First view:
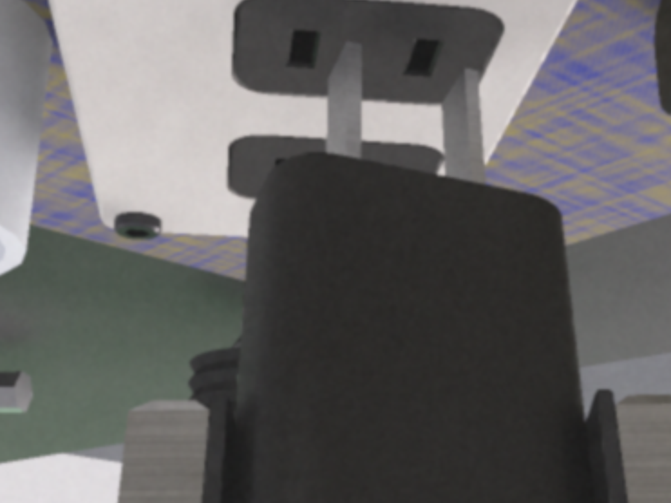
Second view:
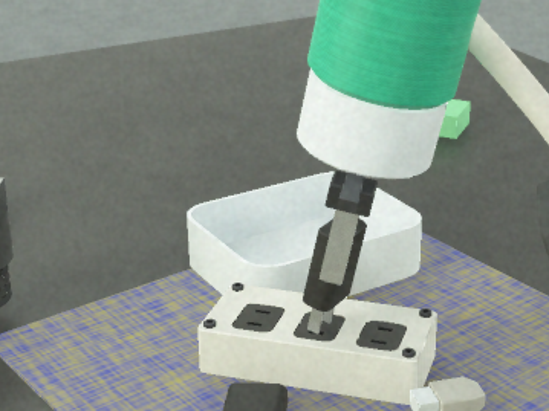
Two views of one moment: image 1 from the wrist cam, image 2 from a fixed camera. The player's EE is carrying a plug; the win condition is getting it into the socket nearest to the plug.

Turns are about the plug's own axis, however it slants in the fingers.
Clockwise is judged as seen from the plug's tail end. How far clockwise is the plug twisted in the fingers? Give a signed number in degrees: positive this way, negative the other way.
20
